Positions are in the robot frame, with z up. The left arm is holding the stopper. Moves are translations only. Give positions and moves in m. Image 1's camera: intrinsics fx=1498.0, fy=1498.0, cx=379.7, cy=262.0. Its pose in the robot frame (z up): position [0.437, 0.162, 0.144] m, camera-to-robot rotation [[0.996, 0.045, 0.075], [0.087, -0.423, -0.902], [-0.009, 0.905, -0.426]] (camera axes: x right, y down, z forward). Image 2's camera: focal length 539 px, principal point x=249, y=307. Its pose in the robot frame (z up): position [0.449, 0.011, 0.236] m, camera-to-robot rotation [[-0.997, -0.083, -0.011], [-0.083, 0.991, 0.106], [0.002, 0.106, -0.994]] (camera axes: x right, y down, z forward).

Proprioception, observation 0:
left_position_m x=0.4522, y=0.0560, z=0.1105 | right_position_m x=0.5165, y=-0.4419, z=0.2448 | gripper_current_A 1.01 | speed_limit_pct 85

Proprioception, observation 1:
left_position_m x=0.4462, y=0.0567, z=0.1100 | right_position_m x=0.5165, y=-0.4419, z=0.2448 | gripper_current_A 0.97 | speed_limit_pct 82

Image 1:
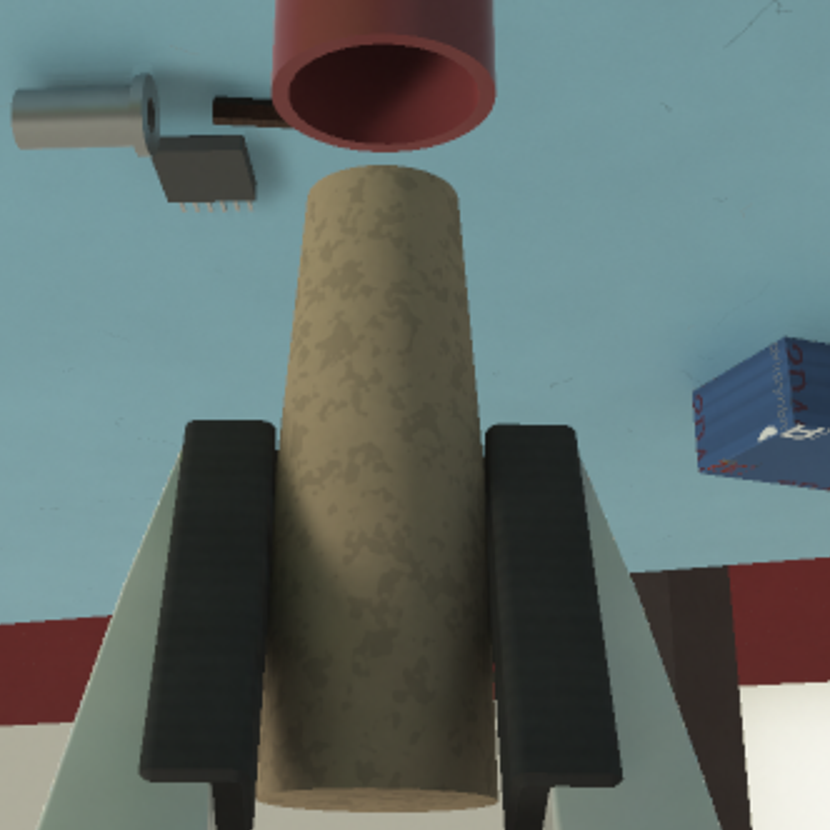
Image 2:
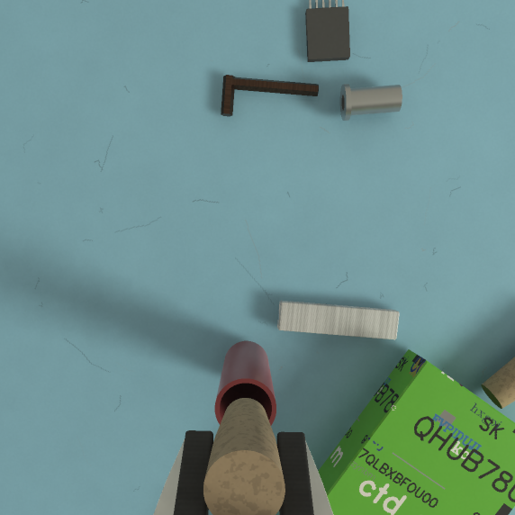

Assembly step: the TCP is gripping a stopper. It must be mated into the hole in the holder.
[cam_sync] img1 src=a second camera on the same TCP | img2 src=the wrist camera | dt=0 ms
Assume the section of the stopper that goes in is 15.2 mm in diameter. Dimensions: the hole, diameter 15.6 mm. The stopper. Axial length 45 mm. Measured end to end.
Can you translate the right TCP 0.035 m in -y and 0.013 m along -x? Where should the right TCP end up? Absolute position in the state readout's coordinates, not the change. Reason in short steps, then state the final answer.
Now at x=0.5165, y=-0.4419, z=0.2448
Move by x=-0.0130, y=-0.0350, z=0.0000
x: 0.5165 - 0.0130 = 0.5035
y: -0.4419 - 0.0350 = -0.4769
z: 0.2448 + 0.0000 = 0.2448
Answer: x=0.5035, y=-0.4769, z=0.2448
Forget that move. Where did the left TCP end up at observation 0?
x=0.4522, y=0.0560, z=0.1105
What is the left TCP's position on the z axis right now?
0.1100 m
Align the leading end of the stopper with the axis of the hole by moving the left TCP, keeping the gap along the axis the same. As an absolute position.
x=0.4462, y=0.0567, z=0.1100
